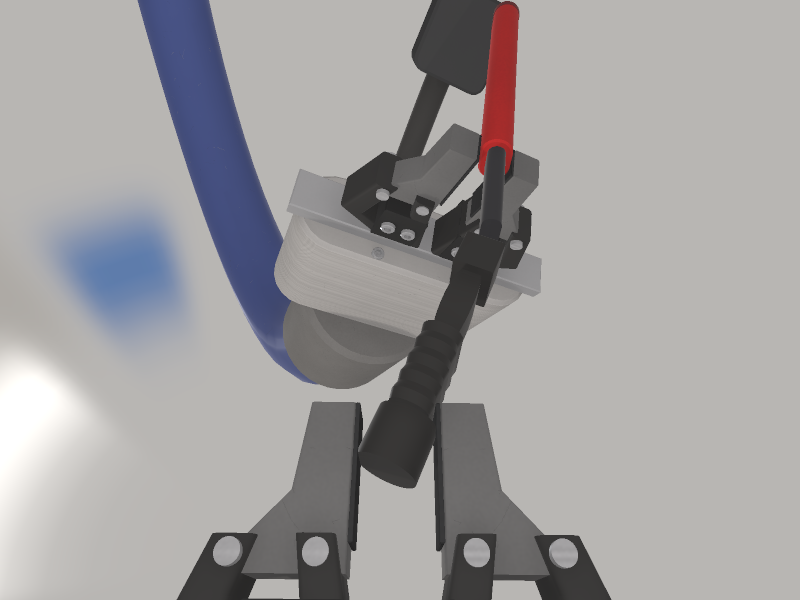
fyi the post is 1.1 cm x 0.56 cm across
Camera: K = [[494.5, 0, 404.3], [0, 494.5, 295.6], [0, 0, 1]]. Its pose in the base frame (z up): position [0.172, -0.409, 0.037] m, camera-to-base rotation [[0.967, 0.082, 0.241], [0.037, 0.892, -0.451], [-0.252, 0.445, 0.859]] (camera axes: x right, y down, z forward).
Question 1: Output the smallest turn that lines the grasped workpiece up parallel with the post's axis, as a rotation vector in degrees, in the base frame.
[-4, -2, -14]
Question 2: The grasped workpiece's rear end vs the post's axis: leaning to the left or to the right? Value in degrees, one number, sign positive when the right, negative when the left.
-15.1
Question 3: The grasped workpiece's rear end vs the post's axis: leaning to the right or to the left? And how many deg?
Left, 15.1°
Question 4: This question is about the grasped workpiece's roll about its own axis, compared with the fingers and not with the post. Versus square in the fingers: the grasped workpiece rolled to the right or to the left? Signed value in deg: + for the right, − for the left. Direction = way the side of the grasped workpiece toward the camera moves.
-0.2
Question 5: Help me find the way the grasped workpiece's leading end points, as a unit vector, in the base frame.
[0.45, -0.89, 0.00]
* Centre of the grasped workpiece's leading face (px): x=482, y=255
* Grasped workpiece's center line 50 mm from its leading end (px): x=406, y=423
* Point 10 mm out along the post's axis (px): x=487, y=261
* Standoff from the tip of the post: 8.3 mm
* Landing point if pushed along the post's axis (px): x=484, y=232
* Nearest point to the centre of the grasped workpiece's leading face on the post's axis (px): x=488, y=256
